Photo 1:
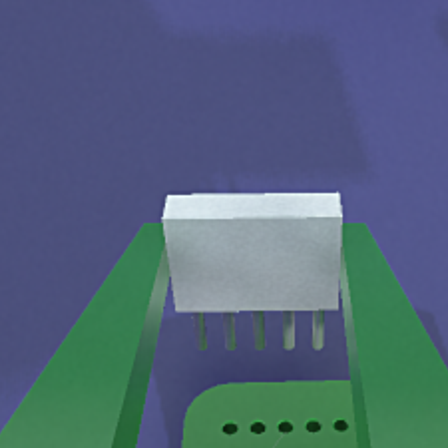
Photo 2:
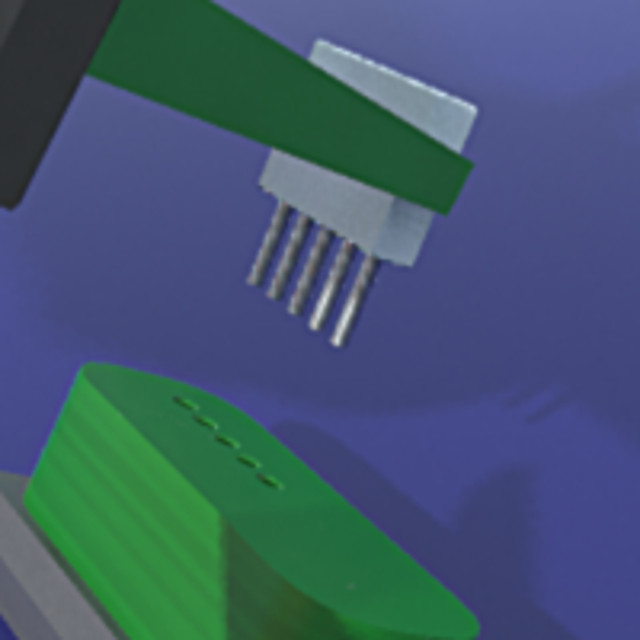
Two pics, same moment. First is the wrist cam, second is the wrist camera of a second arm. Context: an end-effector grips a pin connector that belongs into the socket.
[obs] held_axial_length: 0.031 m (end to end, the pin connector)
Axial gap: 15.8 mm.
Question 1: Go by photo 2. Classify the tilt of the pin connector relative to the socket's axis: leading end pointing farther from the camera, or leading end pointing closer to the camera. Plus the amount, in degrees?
0 degrees
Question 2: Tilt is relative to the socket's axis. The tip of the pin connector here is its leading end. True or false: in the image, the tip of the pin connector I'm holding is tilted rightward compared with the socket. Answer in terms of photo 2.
True
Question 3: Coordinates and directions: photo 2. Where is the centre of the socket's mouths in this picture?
[225, 440]
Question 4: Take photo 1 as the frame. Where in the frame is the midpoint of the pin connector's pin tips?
[259, 345]
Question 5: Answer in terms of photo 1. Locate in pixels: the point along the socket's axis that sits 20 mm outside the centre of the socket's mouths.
[286, 348]
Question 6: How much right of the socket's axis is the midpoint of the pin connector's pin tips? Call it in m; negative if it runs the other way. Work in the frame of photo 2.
0.001
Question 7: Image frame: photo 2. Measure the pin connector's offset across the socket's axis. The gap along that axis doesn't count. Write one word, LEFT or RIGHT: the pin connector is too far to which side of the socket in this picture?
RIGHT
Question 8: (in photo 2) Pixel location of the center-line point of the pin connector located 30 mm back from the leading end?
[391, 78]
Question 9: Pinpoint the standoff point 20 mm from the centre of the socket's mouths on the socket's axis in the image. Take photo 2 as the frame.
[297, 285]
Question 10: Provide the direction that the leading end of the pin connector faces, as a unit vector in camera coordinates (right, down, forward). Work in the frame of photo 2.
[-0.39, 0.92, 0.11]
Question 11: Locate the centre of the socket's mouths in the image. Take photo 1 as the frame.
[285, 426]
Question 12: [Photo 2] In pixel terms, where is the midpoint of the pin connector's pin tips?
[294, 312]
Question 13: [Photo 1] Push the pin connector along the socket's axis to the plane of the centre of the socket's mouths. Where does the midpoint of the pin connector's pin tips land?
[260, 405]
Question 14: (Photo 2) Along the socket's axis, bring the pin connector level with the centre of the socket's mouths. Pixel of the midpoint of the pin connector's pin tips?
[240, 431]
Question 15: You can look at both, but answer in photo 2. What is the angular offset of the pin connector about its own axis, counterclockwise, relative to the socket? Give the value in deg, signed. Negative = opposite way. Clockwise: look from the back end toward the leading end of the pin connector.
-2
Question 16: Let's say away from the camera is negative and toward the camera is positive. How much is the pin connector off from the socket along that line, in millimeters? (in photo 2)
-7 mm
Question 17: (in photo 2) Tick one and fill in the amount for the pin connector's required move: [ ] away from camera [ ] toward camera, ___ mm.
Toward camera, 7 mm
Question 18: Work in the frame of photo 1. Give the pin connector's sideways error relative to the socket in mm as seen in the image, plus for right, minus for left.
-5 mm
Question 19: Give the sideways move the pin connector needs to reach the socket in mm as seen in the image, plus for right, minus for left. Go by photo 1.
+5 mm
